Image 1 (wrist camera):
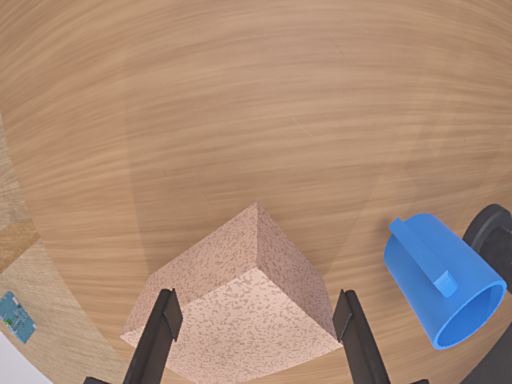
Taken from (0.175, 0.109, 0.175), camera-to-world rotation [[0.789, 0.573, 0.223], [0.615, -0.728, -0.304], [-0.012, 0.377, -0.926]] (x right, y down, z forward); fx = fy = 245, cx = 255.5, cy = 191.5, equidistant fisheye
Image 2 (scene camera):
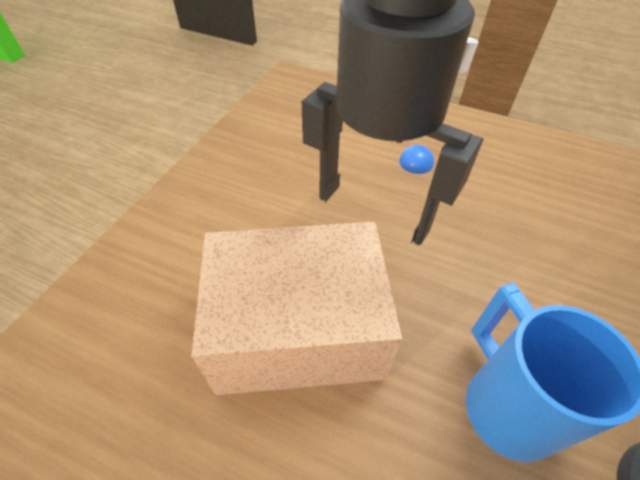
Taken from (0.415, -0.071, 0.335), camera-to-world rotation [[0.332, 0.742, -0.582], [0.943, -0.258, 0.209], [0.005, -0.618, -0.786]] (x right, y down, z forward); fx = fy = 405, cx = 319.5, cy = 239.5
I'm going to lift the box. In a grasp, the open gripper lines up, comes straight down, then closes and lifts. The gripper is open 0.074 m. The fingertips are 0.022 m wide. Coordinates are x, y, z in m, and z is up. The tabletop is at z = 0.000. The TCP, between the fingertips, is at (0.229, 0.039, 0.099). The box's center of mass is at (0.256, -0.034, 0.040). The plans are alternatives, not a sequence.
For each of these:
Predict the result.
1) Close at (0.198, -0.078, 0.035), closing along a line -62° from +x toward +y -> It slips out as the fingers close.
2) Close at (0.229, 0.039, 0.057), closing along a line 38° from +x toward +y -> It slips out as the fingers close.
